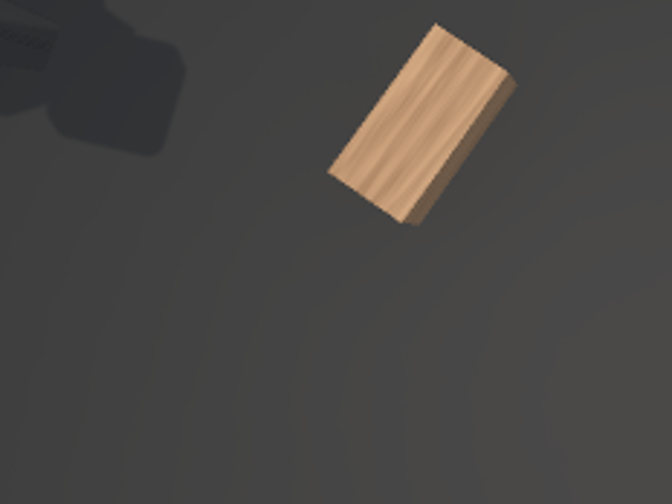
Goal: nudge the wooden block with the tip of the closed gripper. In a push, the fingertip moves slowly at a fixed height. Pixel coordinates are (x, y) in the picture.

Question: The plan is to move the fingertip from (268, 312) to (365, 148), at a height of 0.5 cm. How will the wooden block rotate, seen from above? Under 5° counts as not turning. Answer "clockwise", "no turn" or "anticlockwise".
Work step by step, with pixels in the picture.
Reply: In the picture, it goes mostly up.
The center of mass is at (427, 126). Projected to the push's height, it's at (431, 128).
The push's line passes left of the center of mass.
Pushing up, left of the center of mass, turns it clockwise.
Answer: clockwise
